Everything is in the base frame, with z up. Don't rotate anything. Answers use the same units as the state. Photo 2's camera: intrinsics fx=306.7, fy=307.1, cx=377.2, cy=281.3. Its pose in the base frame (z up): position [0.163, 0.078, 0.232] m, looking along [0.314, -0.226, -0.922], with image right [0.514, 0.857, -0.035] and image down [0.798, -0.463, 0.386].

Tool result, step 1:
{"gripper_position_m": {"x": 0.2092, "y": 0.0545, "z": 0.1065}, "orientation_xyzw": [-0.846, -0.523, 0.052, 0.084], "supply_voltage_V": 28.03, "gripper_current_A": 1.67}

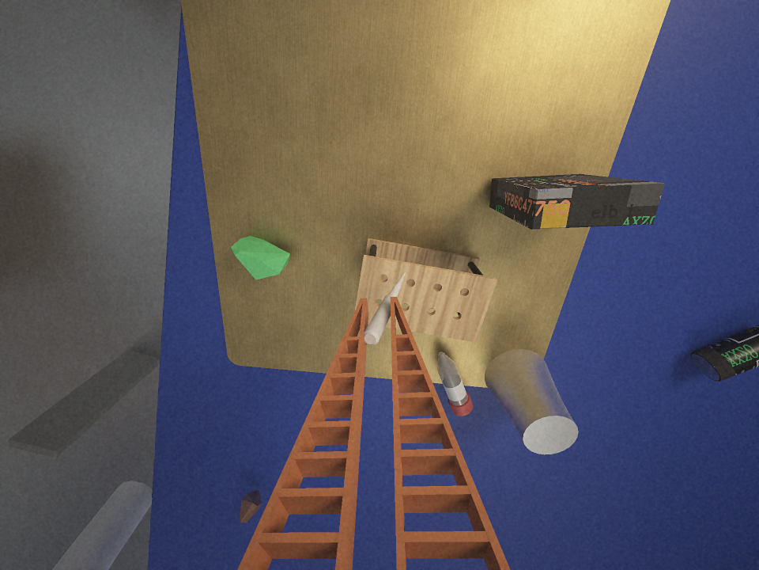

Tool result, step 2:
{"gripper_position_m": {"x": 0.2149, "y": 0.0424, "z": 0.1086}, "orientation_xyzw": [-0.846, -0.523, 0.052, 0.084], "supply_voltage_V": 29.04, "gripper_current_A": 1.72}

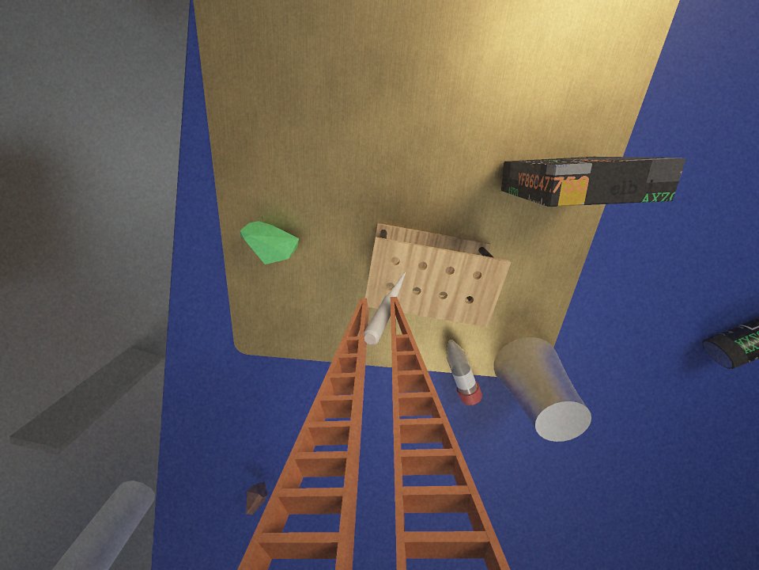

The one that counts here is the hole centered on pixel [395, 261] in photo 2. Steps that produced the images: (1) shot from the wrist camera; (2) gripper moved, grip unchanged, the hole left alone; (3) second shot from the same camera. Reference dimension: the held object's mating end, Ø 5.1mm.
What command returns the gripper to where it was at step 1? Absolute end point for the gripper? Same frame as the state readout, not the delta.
{"x": 0.2092, "y": 0.0545, "z": 0.1065}
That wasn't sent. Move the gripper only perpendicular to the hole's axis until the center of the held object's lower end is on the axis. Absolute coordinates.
{"x": 0.2086, "y": 0.0394, "z": 0.1086}
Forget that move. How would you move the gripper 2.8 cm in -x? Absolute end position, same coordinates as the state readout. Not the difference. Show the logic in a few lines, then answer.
Now at {"x": 0.2149, "y": 0.0424, "z": 0.1086}
Move by {"x": -0.0280, "y": 0.0000, "z": 0.0000}
x: 0.2149 - 0.0280 = 0.1869
y: 0.0424 + 0.0000 = 0.0424
z: 0.1086 + 0.0000 = 0.1086
So: {"x": 0.1869, "y": 0.0424, "z": 0.1086}
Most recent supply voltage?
29.04 V
